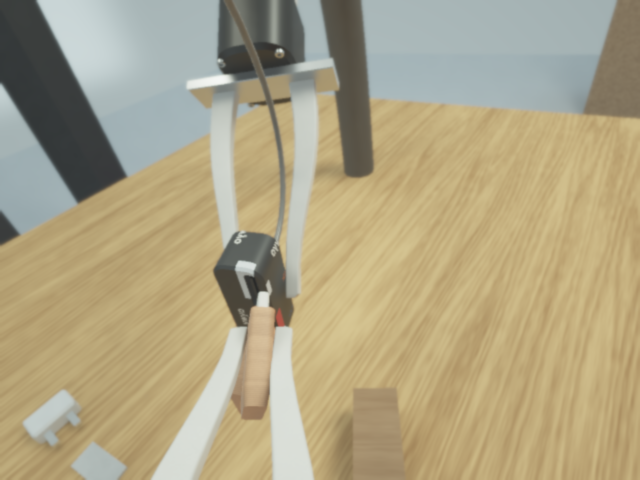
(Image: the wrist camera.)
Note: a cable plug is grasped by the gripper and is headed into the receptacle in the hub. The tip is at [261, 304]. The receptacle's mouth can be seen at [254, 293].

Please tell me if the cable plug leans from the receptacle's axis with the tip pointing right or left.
Left
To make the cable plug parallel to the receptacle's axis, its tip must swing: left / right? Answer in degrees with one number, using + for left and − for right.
-16
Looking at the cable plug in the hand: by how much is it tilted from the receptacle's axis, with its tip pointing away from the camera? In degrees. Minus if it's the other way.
-4
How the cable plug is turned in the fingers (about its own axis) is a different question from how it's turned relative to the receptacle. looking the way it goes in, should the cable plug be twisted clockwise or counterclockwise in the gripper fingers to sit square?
counterclockwise
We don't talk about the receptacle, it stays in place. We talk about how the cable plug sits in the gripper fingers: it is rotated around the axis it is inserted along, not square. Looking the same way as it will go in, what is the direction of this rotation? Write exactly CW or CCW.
CW
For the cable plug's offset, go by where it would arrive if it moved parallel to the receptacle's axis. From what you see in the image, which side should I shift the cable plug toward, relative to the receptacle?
The left
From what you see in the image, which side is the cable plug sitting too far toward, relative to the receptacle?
The right
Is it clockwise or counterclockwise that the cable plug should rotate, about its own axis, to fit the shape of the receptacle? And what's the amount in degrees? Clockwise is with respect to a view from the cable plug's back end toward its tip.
Counterclockwise, 18 deg
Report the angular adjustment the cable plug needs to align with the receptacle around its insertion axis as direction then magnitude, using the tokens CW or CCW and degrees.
CCW 18
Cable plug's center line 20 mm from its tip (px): [258, 347]
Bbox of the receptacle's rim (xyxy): [245, 275, 264, 309]
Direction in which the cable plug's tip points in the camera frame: [-0.01, -0.81, 0.59]
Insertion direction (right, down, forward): [0.23, -0.69, 0.69]
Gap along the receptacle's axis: 4.7 mm
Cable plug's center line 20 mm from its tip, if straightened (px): [246, 343]
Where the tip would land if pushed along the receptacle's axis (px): [265, 296]
